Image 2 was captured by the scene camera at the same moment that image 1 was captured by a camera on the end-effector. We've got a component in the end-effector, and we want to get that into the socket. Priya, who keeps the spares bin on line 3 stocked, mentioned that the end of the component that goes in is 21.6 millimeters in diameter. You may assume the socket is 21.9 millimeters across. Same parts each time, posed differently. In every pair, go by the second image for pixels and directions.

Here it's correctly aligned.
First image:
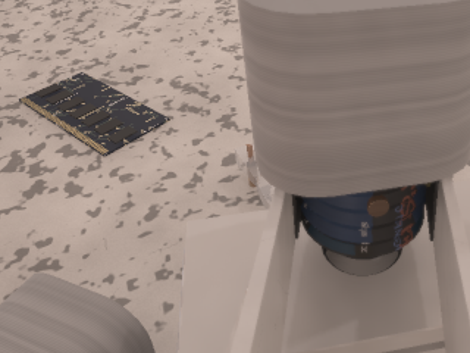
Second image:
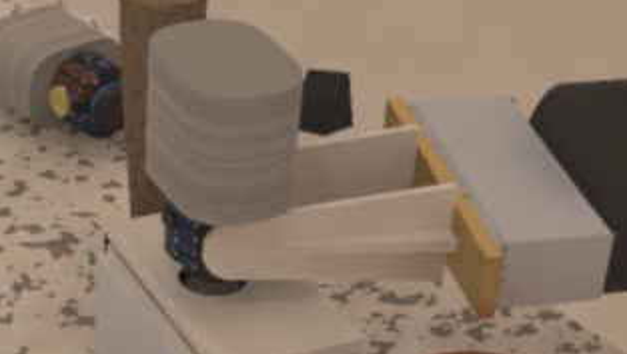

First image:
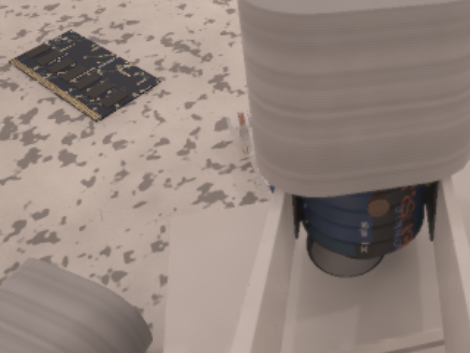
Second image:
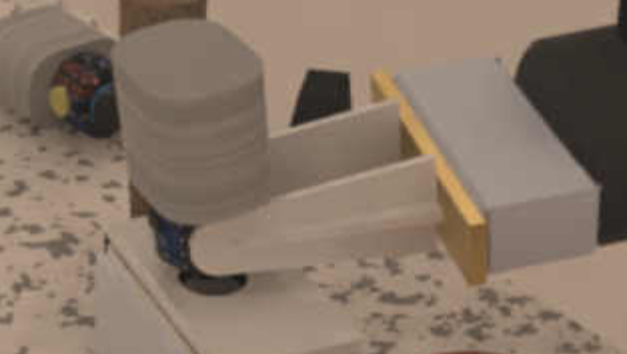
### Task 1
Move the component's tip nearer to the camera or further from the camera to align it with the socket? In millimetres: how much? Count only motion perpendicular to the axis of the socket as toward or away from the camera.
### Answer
Nearer, 4 mm

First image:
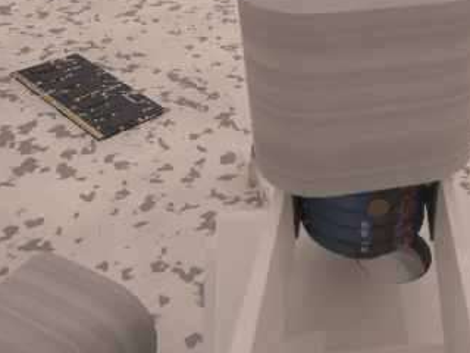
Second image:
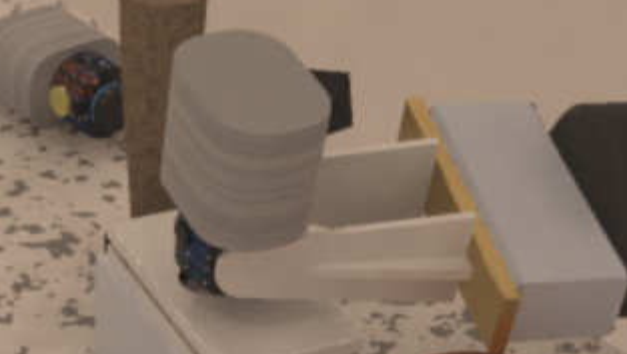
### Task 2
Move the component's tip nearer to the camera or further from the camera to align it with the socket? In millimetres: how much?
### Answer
Further, 9 mm

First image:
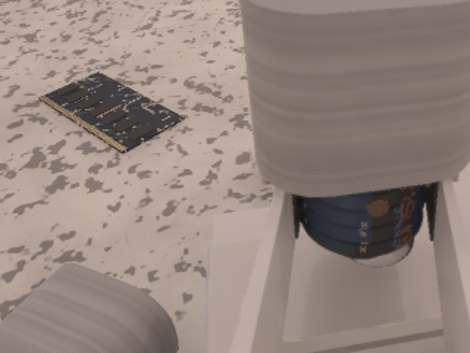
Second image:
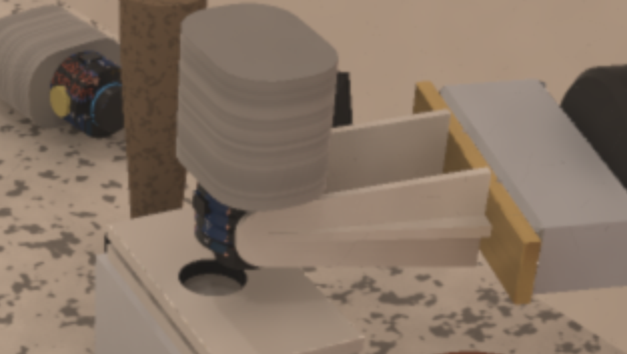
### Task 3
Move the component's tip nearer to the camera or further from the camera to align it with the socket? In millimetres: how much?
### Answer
Further, 2 mm

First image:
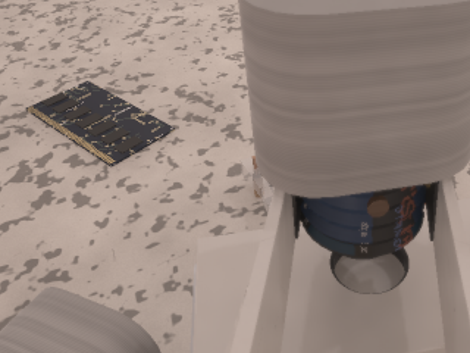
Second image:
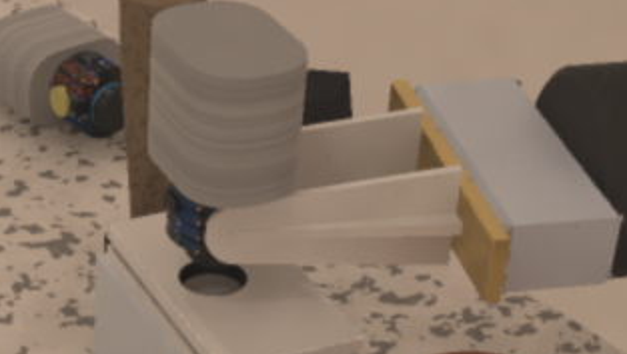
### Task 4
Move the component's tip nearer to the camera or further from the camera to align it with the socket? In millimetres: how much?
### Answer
Further, 2 mm

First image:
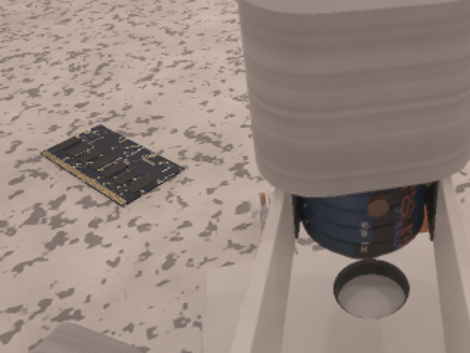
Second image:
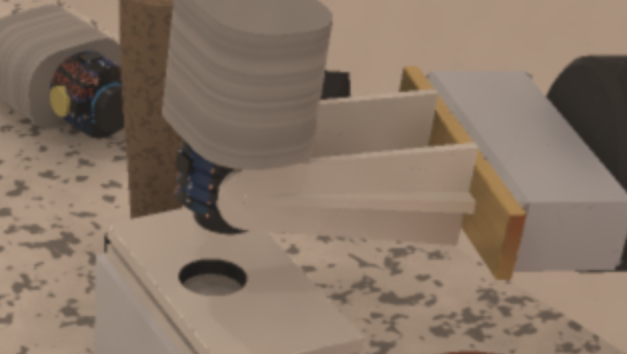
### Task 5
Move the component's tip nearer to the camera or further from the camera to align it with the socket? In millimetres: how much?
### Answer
Further, 2 mm
